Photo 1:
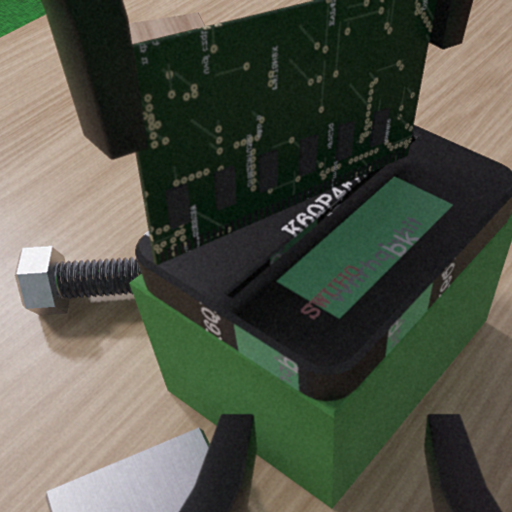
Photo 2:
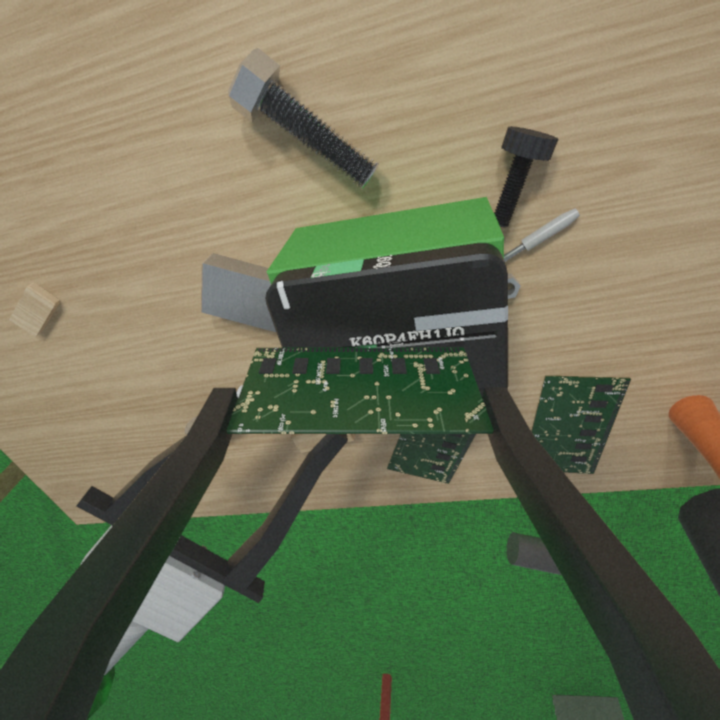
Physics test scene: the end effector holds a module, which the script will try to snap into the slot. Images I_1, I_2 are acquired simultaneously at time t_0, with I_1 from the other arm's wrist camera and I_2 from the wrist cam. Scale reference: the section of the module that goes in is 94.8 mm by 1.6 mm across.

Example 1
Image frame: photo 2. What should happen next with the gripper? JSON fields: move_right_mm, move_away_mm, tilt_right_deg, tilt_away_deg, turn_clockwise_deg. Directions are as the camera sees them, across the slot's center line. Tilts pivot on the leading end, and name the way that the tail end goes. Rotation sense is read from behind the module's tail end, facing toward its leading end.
{"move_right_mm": 13.7, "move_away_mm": 0.2, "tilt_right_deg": -6, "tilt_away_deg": 2, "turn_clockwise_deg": -11}
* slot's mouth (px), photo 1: x=333, y=205
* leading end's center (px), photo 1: x=295, y=203
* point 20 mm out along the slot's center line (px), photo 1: x=334, y=150
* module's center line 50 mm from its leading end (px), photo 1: x=303, y=24
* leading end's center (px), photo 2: x=360, y=348
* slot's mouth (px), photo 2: x=390, y=344
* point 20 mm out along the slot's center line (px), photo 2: x=387, y=370
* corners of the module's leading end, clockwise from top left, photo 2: x=261, y=347, x=458, y=347, x=457, y=350, x=262, y=350
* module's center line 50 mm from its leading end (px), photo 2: x=360, y=423
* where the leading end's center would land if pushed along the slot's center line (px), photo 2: x=361, y=340
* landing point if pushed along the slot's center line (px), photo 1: x=296, y=222
